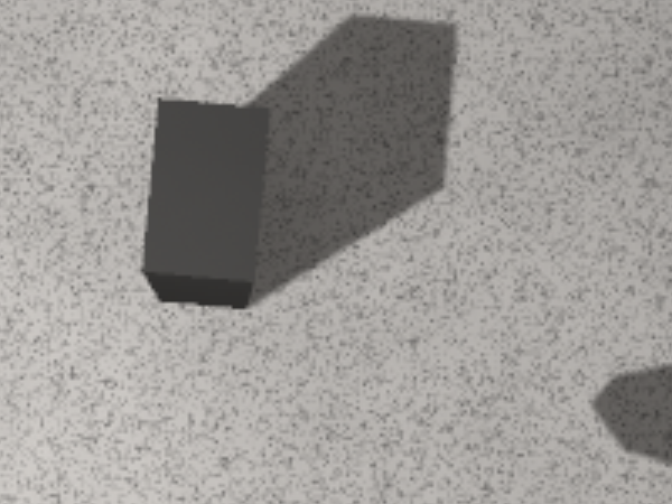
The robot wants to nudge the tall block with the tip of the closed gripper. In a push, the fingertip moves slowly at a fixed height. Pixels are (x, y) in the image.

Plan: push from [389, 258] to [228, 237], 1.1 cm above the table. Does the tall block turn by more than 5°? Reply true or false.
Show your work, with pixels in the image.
In the image, it goes mostly left.
The center of mass is at [207, 217]. Projected to the push's height, it's at [209, 234].
The push's line passes through the center of mass.
Pushing left, through the center of mass, slides it with almost no turn.
Answer: false
